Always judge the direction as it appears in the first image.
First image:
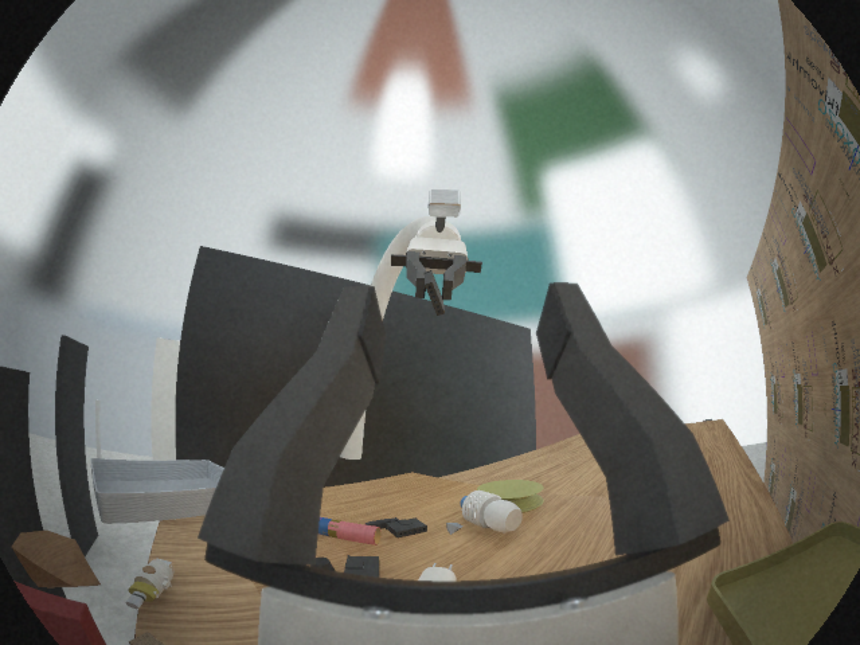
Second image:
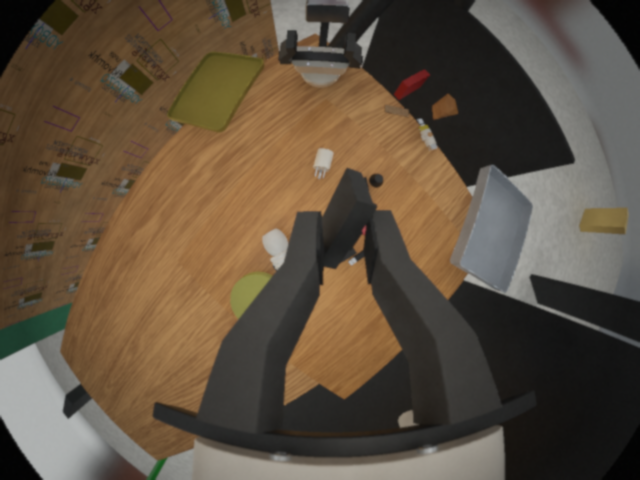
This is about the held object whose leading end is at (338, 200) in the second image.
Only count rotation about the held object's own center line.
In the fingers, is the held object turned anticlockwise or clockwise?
anticlockwise
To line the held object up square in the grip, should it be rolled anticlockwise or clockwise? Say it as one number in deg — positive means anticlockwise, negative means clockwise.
-23.9
